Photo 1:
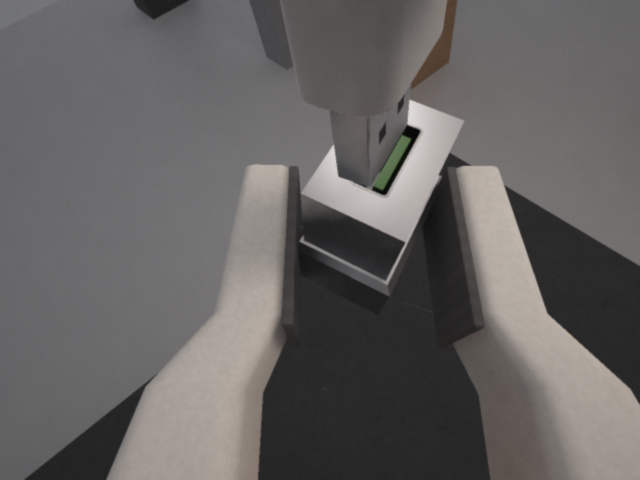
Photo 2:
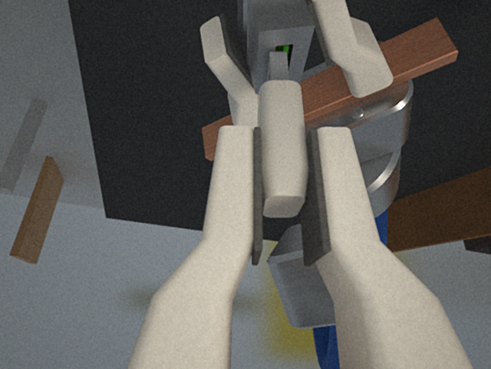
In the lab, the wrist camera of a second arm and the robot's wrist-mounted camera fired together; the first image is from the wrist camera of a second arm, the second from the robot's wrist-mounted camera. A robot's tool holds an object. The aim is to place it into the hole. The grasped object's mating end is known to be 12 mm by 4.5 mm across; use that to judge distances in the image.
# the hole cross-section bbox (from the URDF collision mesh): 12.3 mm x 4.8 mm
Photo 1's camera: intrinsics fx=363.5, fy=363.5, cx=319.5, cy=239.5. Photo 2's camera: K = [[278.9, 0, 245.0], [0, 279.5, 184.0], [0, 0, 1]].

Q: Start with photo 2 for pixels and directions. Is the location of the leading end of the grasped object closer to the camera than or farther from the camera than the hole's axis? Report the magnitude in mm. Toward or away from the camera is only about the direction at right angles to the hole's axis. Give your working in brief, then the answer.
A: Photo 2: leading end at (275, 69), hole at (281, 63)
Photo 1: leading end at (374, 150), hole at (387, 154)
Let g be the gap along the axis, d the offset away from photo 2's camera, and s the offset to the right in photo 2
s ≈ -1.9 mm
In photo 2 it looks 0.8 mm out along the axis: 0.72 g + 0.7 d + 0.01 s = 0.8
In photo 1 it looks 0.2 mm out along the axis: 0.66 g - 0.75 d + 0.1 s = 0.2
Solving: g = 0.9 mm, d = 0.3 mm
=> 0.3 mm farther

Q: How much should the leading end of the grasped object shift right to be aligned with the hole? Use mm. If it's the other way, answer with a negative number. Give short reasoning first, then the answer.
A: Leading end at (275, 69), hole at (281, 63)
Gap along the axis ≈ 0.9 mm
Pushed straight in, it lands at (275, 67)
Its miss has a component of 7.0 px left
Scale that way ≈ 3.71 px/mm
Offset = 7.0 / 3.71 = 1.9 mm
=> 1.9

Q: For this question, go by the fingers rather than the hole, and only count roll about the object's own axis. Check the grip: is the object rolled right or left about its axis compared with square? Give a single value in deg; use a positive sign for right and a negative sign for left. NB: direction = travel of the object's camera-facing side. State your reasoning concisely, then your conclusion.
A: Across its leading end, its midline runs from (267, 69) to (284, 69)
Square in the fingers, that would run from (267, 69) to (284, 69)
So it's rolled about 0°
=> 0

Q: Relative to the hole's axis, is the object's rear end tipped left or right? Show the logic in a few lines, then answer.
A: Leading end at (275, 69)
30 mm back along its center line: (280, 164)
If it were straight, that would be at (302, 164)
The difference has a component of 21.2 px left
At about 4.33 px/mm, that's 21.2 / 4.33 = 4.9 mm
Its rear end leans asin(4.9 / 30) = 9° that way, so its leading end points right
=> left

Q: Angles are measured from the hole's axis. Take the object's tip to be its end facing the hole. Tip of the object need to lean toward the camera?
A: Yes

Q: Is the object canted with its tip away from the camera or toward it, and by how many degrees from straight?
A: Tip away from the camera, 4°
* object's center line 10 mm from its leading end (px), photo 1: (373, 80)
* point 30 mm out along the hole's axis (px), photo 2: (309, 157)
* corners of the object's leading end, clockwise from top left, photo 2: (269, 51), (287, 51), (281, 85), (266, 85)
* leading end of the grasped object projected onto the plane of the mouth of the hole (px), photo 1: (372, 154)

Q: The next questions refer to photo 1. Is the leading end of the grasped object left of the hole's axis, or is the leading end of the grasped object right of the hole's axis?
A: left
